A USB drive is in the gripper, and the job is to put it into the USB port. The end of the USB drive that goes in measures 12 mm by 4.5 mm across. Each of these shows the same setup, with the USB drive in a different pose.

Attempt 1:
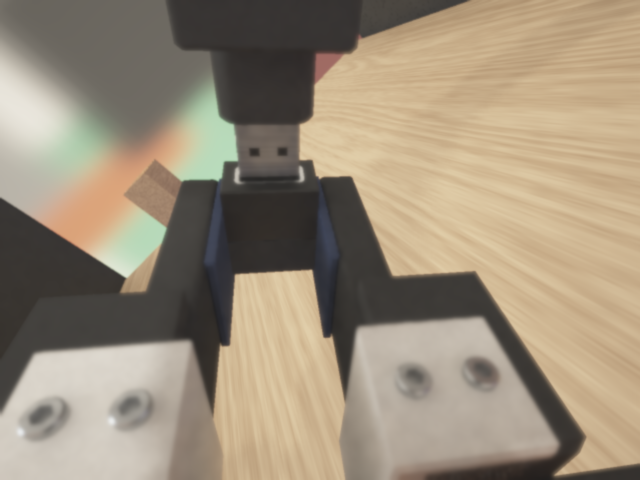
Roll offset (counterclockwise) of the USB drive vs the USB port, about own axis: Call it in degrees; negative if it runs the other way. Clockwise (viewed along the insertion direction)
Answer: 0
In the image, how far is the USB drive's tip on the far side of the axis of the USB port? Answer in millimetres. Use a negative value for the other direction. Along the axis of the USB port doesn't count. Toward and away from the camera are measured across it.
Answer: 0
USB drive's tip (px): [269, 171]
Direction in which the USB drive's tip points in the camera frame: [-0.06, 0.73, 0.68]

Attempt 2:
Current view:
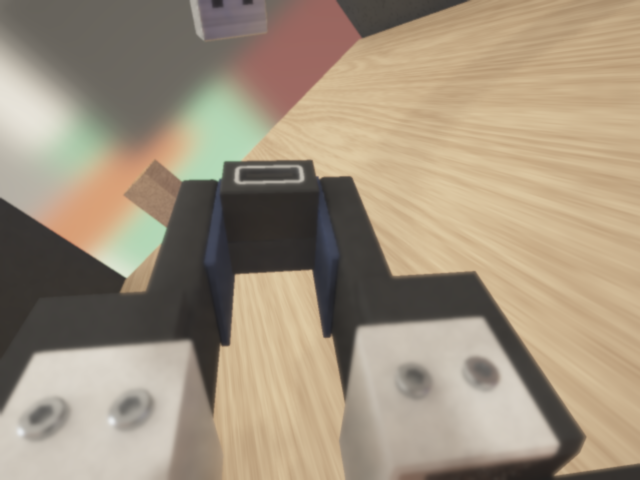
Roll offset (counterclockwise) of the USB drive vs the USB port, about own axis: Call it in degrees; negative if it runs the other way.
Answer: 23
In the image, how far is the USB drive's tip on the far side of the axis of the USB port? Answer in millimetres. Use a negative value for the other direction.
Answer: 10
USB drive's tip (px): [232, 34]
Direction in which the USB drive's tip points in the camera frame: [-0.02, 0.72, 0.70]

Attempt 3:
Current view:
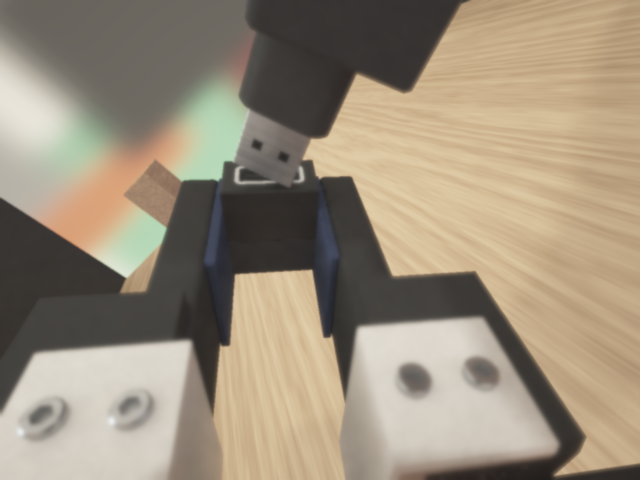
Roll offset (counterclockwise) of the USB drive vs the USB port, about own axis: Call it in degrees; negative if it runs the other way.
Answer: -17
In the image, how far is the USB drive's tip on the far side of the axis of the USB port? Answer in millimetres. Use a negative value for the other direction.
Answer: -2
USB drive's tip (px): [264, 170]
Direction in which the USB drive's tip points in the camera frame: [-0.39, 0.70, 0.59]

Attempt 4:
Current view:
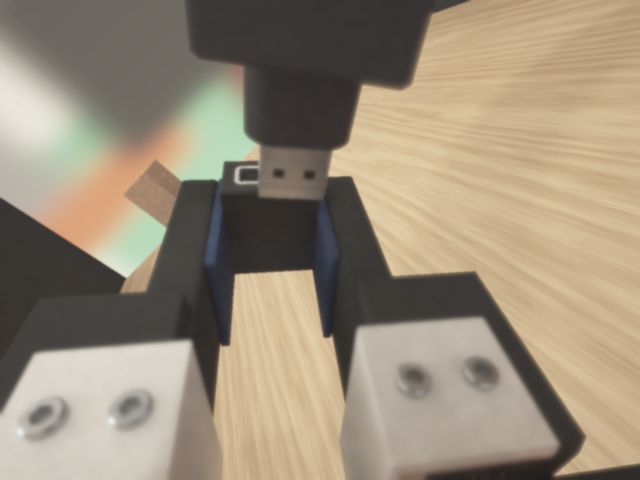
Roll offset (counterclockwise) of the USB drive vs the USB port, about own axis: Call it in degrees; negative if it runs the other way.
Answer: -1
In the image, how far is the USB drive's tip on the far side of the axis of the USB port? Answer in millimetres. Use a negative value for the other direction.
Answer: -9
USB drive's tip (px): [290, 191]
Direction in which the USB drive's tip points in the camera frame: [-0.15, 0.68, 0.72]

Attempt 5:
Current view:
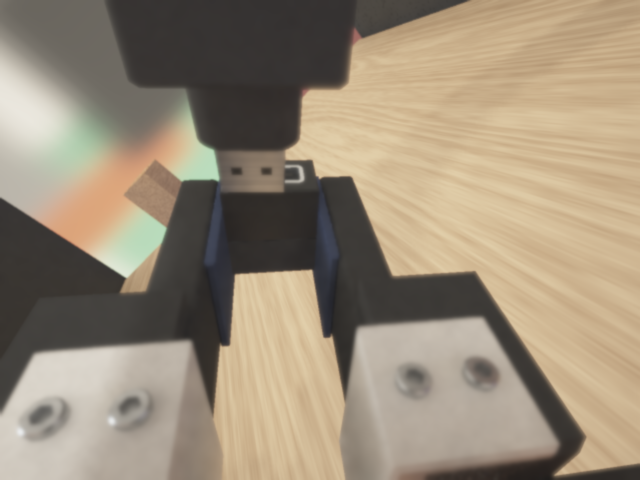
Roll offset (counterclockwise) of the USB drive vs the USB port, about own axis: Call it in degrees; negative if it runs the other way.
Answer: -1
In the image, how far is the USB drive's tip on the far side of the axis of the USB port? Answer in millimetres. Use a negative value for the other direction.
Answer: -4
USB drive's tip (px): [253, 184]
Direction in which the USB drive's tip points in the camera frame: [-0.09, 0.58, 0.81]
